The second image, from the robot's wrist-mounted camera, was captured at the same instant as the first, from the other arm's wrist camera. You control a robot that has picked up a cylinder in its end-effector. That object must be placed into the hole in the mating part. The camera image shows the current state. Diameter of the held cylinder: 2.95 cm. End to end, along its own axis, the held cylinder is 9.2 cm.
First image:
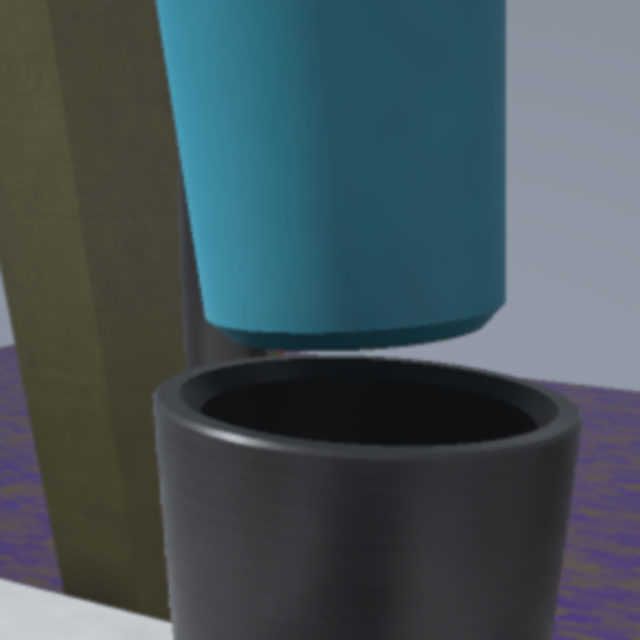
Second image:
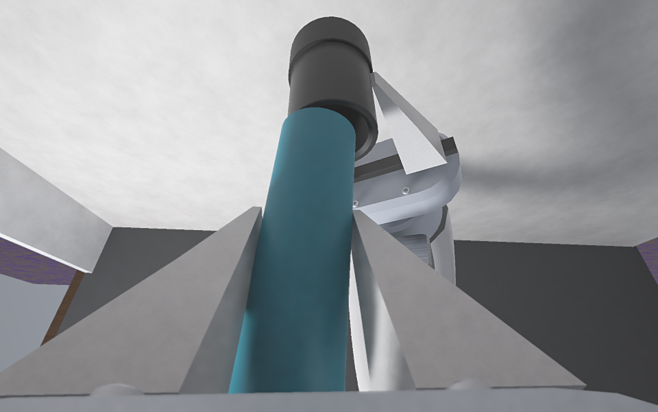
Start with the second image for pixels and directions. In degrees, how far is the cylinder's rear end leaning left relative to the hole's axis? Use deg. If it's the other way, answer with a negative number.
+5
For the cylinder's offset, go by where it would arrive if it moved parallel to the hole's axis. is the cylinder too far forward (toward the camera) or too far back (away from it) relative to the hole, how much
too far forward, 7.5 mm
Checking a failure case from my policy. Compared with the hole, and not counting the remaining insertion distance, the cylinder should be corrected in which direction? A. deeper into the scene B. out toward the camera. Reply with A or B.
A
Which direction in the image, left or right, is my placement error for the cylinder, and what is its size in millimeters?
Left, 5.5 mm
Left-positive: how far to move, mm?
-5.5 mm
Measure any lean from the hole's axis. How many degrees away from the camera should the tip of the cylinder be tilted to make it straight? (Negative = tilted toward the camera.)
3°
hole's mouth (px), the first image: [372, 394]
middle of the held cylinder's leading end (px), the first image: [358, 327]
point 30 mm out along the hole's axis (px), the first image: [383, 6]
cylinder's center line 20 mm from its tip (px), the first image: [340, 93]
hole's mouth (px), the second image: [332, 137]
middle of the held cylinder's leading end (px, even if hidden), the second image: [319, 132]
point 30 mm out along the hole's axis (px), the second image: [333, 195]
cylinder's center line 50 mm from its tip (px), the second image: [304, 251]
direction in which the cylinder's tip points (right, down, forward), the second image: [0.08, -0.88, 0.48]
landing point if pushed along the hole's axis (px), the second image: [319, 124]
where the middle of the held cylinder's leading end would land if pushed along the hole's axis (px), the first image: [357, 373]
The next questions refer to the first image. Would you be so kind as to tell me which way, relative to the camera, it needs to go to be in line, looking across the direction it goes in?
Toward the camera
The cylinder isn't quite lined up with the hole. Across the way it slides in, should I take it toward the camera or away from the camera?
toward
